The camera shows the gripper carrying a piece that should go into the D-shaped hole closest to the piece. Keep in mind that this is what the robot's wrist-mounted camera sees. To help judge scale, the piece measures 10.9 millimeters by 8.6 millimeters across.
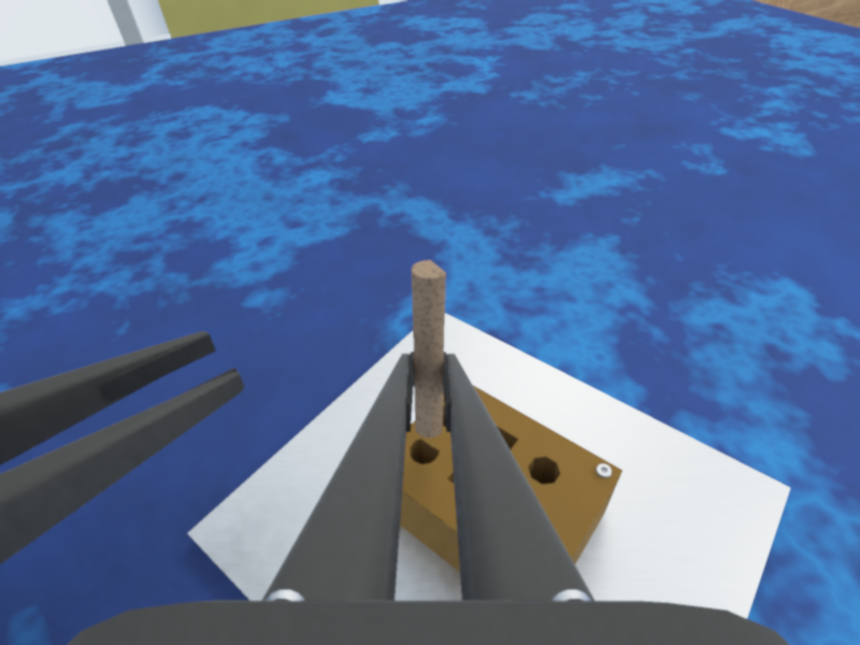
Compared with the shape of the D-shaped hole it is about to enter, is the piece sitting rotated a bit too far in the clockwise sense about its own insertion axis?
Yes
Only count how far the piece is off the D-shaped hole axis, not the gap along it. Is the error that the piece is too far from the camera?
Yes
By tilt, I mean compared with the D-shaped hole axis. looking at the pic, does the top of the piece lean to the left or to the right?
right
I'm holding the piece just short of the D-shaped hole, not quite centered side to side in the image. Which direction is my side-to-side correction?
Leftward.
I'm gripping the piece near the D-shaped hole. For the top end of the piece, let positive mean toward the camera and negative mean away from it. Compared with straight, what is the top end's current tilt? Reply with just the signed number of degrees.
-8
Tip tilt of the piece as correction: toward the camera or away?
As correction, the tip should be tilted 8° away from the camera.
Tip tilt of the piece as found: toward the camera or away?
As found, the tip is tilted 8° toward the camera.
